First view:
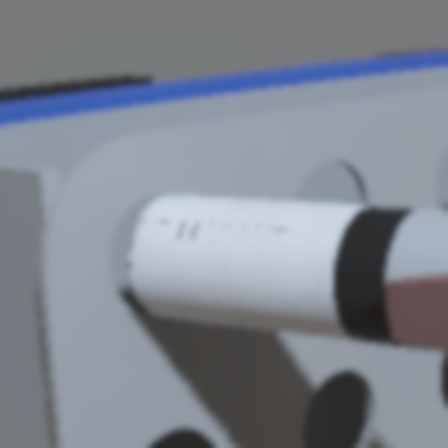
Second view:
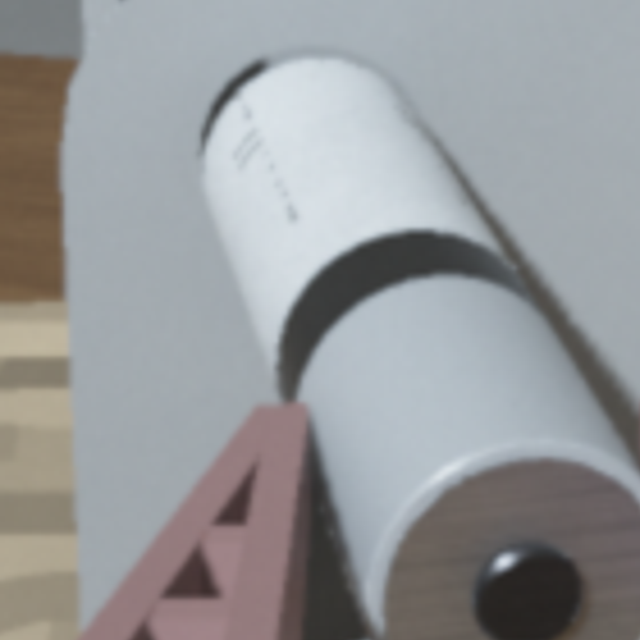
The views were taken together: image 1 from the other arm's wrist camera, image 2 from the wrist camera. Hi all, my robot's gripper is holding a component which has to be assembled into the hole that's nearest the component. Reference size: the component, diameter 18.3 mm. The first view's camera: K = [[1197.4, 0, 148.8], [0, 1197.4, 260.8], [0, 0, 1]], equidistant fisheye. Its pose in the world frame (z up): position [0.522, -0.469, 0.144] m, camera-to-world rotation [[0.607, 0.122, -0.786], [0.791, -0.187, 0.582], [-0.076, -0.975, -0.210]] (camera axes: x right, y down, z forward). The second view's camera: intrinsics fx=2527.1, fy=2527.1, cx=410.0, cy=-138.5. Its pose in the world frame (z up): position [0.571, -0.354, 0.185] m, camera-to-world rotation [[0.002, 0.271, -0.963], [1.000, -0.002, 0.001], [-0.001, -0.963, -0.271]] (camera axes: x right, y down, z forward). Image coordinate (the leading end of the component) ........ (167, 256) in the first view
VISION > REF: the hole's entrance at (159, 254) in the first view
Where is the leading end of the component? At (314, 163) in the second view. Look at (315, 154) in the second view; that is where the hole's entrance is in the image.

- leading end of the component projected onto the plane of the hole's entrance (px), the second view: (315, 154)
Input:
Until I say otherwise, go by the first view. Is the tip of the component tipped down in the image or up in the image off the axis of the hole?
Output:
down
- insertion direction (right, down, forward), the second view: [0.00, -0.27, 0.96]
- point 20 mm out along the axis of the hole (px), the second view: (305, 258)
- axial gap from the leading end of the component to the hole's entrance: 1.9 mm
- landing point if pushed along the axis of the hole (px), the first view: (159, 254)
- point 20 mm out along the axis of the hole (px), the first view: (247, 271)
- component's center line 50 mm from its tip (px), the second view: (461, 462)
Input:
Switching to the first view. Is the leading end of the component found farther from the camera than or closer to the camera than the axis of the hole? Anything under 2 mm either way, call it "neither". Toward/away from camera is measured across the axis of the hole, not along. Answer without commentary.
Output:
neither
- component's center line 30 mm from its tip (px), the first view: (337, 271)
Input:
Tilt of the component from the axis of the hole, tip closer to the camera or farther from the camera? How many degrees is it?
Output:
closer, 12°
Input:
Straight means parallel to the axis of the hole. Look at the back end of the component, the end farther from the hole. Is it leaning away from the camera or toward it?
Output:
Away
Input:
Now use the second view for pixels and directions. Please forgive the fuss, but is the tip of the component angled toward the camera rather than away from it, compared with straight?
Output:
No
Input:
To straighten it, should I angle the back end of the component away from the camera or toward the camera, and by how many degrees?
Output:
Away from the camera, 2 degrees
